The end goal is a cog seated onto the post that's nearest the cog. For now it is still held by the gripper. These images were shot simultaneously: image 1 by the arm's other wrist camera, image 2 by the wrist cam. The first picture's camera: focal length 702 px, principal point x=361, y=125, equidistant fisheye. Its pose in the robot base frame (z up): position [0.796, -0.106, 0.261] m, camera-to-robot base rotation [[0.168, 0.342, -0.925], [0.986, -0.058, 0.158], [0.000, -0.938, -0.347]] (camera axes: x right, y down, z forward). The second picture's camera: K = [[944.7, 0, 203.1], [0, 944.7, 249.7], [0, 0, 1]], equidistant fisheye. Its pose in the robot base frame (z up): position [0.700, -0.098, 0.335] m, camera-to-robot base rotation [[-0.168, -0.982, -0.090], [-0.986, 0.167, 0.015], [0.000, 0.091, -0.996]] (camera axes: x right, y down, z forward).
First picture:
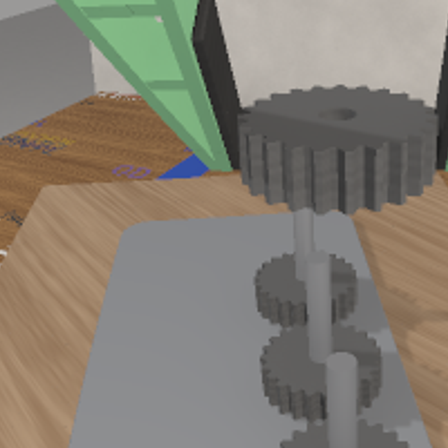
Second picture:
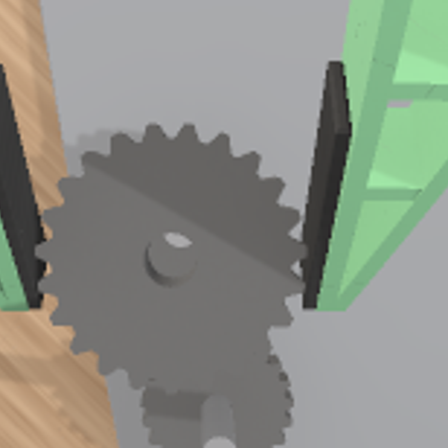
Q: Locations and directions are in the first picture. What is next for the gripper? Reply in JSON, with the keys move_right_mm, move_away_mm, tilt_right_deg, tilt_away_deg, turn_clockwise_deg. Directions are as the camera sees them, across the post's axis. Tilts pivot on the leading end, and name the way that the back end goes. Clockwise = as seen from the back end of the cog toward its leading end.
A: {"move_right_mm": 0.0, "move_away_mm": -0.1, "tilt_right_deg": 0, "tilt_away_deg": 0, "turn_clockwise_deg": 0}
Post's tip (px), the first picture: x=341, y=361
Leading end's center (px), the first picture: x=338, y=170
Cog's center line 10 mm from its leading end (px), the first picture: x=337, y=114
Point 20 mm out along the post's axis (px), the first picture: x=339, y=277
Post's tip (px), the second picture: x=180, y=229
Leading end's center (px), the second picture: x=173, y=252
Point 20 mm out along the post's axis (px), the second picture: x=177, y=238
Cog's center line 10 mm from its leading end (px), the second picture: x=170, y=260
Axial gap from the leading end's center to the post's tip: 41.2 mm
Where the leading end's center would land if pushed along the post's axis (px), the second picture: x=180, y=230
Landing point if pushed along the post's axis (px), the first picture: x=341, y=361
